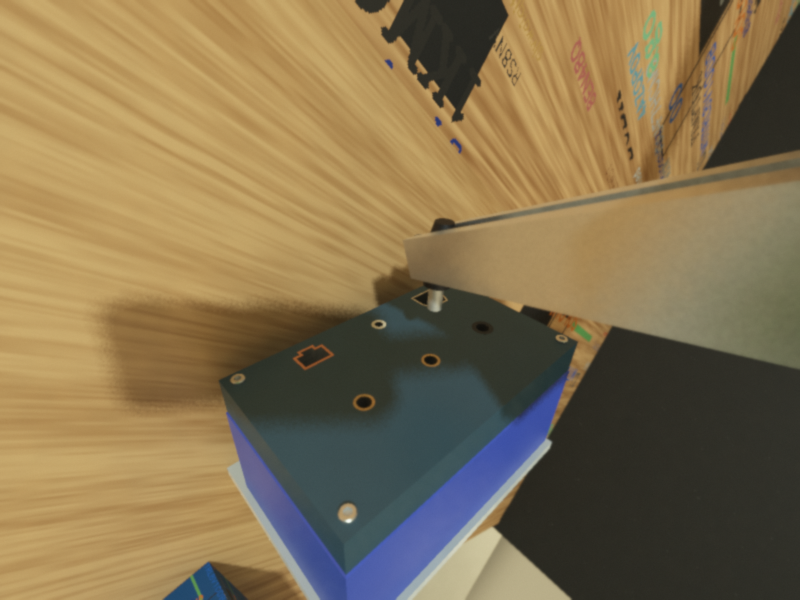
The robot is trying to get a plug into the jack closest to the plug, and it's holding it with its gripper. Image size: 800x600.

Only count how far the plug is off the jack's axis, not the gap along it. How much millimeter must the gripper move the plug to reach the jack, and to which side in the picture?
0.7 mm to the right
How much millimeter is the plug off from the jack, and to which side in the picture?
0.7 mm to the left
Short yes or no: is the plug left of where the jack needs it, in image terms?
Yes
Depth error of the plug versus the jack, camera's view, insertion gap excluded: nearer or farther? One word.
nearer
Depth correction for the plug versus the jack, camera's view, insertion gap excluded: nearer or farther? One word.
farther
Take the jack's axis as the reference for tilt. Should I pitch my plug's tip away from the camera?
Yes.
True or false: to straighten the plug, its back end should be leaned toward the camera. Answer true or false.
true
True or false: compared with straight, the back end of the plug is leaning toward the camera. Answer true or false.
false
